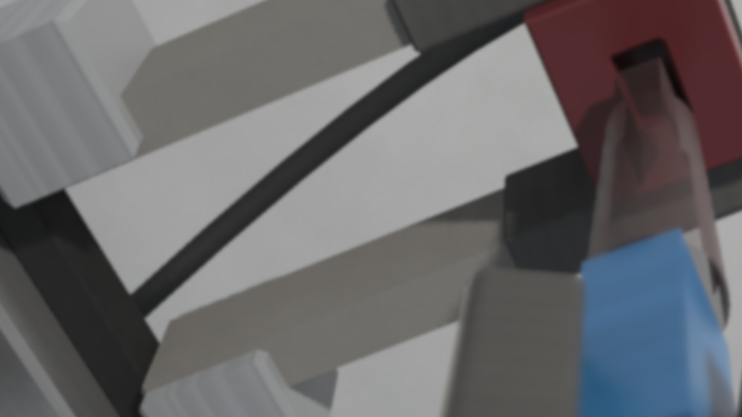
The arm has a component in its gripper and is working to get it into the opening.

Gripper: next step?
It's lined up and straight, so push it straight in.
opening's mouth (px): (650, 87)
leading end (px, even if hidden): (650, 98)
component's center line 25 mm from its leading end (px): (653, 186)
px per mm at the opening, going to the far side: 8.5
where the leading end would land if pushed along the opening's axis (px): (650, 88)
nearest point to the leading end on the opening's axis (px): (650, 97)
